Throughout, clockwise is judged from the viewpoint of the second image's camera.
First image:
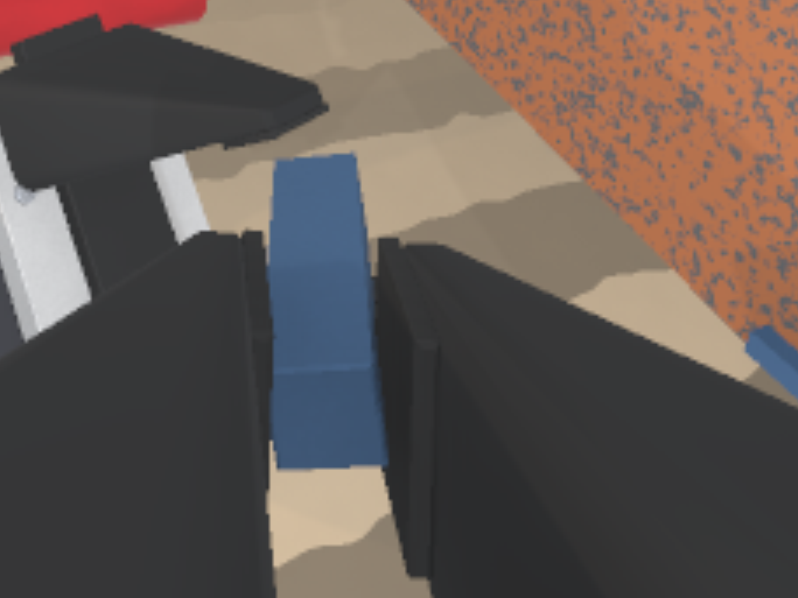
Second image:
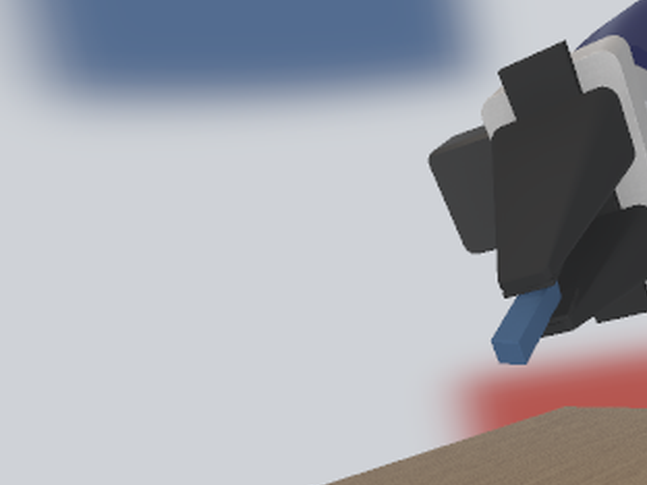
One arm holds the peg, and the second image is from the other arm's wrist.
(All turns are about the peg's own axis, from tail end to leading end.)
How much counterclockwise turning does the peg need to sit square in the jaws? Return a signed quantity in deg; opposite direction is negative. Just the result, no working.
11
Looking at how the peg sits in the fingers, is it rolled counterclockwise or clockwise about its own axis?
Clockwise
